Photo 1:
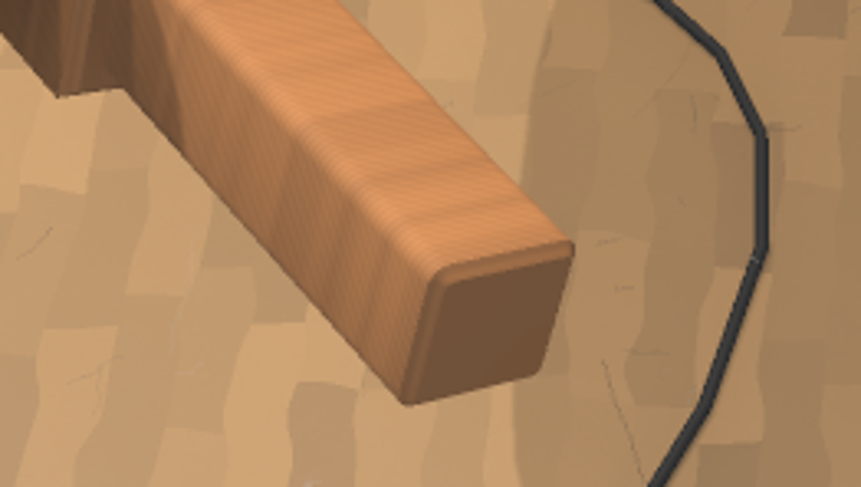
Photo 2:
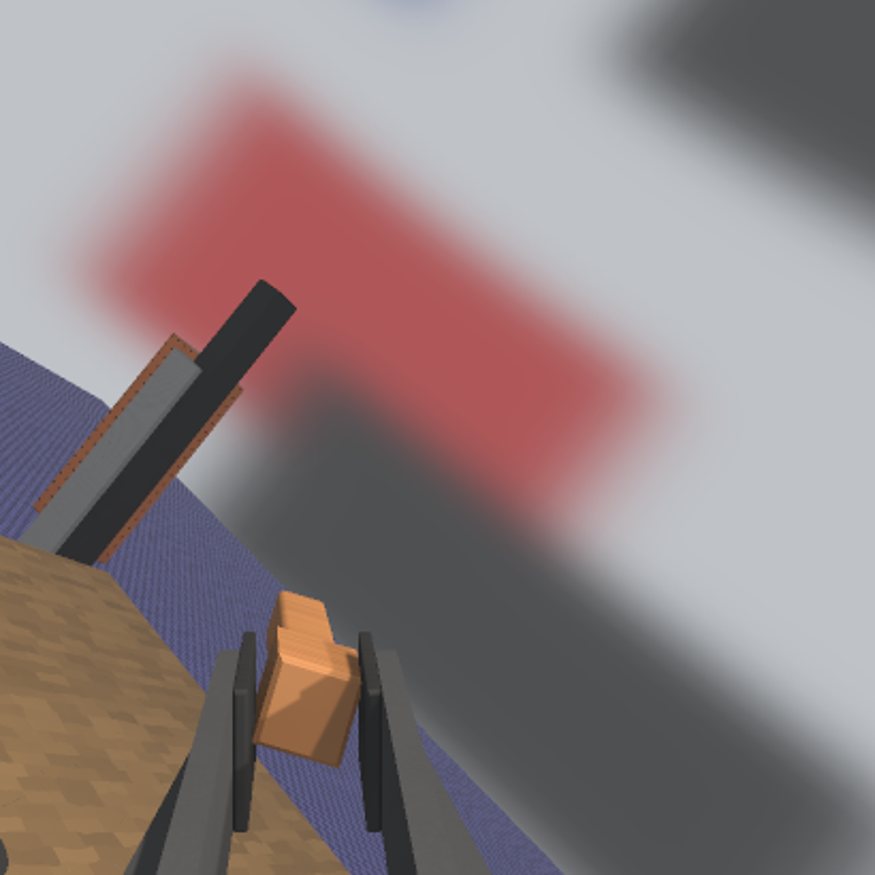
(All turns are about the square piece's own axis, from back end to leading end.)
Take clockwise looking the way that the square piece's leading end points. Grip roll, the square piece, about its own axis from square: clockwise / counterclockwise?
Clockwise

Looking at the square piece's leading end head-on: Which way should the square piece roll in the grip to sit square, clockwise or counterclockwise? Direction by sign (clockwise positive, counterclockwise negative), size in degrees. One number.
17

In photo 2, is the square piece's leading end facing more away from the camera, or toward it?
Away

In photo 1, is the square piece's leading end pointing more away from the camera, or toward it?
Toward
